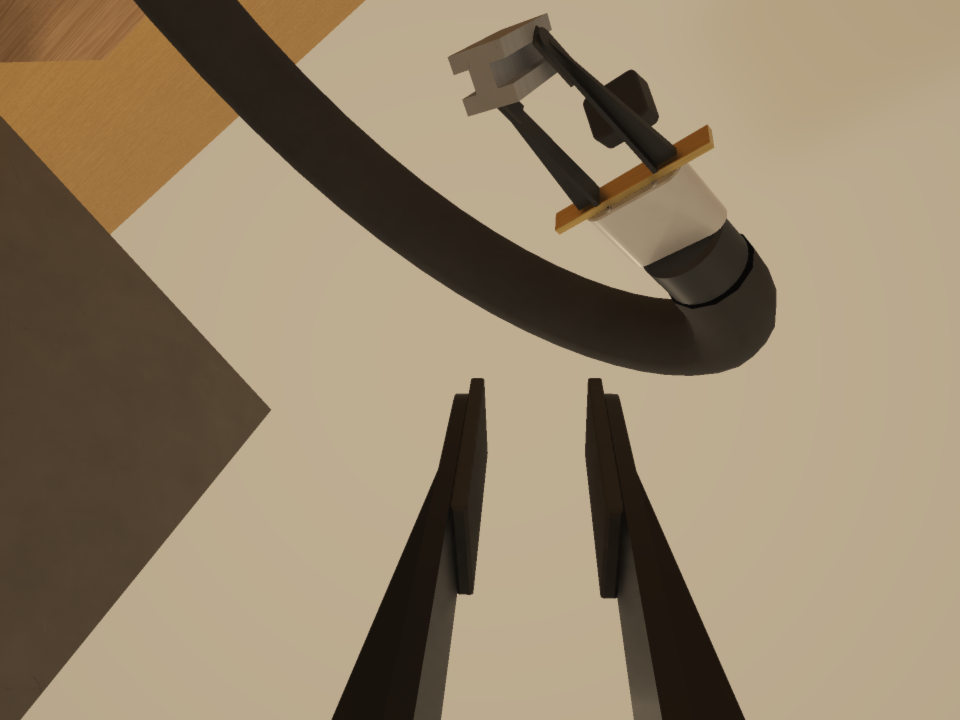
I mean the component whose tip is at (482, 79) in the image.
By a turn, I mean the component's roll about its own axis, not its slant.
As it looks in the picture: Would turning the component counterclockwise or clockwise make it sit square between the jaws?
counterclockwise
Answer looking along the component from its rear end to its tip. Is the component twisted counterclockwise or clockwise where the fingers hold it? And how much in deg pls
18° counterclockwise
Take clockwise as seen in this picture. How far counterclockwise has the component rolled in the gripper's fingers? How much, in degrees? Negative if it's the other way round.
-18
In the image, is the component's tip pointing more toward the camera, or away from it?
toward
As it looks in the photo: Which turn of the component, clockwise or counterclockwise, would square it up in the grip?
counterclockwise
